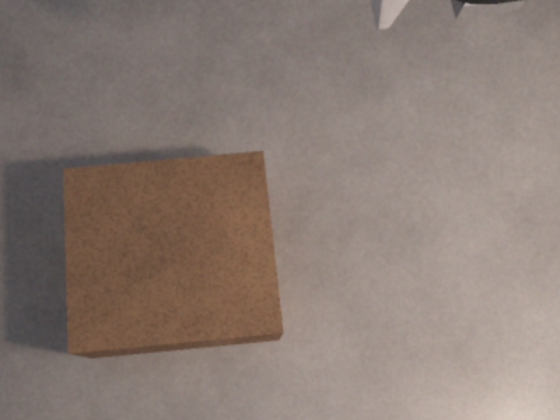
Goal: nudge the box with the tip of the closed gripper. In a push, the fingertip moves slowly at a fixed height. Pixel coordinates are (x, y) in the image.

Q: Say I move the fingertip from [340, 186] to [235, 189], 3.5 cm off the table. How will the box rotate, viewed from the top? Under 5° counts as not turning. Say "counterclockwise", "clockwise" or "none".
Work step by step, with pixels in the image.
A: In the image, it goes mostly left.
The center of mass is at [175, 257]. Projected to the push's height, it's at [172, 252].
The push's line passes above the center of mass.
Pushing left, above the center of mass, turns it counterclockwise.
Answer: counterclockwise
